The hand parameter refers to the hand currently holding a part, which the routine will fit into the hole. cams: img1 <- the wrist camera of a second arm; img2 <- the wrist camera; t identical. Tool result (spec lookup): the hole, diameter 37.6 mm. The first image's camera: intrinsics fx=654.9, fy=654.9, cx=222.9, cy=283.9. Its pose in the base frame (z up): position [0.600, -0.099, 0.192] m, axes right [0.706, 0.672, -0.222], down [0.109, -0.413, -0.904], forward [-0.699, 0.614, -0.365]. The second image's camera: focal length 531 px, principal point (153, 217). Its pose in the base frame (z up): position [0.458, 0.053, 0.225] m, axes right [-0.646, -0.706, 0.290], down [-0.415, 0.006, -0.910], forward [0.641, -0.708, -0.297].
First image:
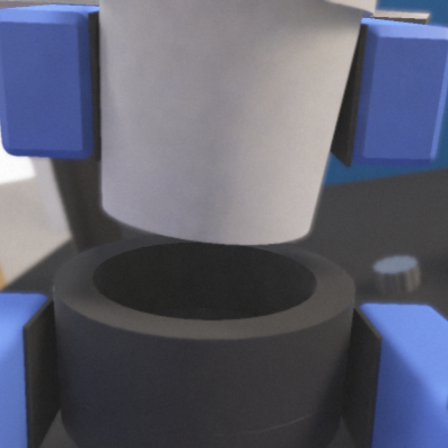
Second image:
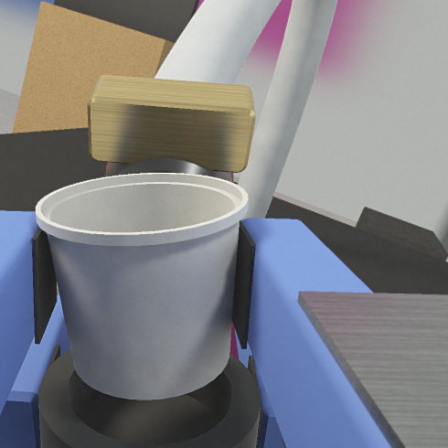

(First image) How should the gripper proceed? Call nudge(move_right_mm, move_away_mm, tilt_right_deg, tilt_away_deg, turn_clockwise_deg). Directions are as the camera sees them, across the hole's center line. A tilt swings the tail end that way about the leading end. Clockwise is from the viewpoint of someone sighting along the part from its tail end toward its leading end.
nudge(0.0, -1.6, -5, 0, 0)

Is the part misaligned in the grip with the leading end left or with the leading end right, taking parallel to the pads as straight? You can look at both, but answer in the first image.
left

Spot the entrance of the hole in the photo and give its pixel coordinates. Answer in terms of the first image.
(205, 275)

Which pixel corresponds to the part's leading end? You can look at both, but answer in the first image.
(206, 212)

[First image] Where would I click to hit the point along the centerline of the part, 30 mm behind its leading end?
(229, 18)

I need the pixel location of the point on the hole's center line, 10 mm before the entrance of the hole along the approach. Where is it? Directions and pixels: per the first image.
(207, 217)

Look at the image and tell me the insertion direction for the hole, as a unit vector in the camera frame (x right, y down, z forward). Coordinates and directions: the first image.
[-0.04, 0.93, 0.35]

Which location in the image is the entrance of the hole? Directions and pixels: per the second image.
(150, 385)

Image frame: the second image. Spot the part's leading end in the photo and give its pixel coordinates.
(151, 350)

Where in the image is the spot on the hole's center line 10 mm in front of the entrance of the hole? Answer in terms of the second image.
(151, 347)

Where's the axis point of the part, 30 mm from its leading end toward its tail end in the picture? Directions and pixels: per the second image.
(143, 221)

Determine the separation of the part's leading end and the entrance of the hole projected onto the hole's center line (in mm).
10.5 mm

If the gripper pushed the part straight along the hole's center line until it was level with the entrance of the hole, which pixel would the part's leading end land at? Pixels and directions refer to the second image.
(149, 390)

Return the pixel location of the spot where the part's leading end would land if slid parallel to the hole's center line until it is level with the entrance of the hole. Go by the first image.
(205, 271)

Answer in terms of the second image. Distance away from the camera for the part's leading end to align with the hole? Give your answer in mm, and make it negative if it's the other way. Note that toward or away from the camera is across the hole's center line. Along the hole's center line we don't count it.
+1.6
